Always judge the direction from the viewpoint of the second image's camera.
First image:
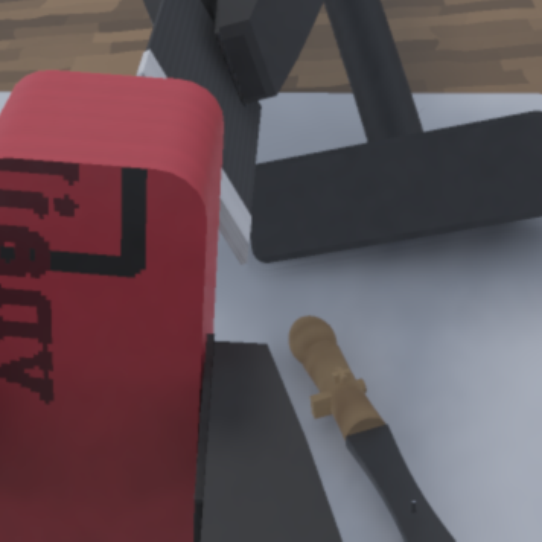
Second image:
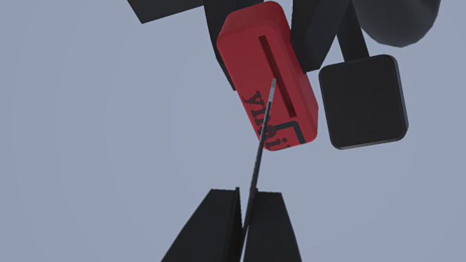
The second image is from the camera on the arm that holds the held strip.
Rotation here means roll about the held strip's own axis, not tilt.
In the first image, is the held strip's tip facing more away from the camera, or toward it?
toward
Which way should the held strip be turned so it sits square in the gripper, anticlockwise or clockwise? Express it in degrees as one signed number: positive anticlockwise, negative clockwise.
11
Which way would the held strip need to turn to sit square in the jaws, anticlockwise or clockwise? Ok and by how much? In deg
11 degrees anticlockwise
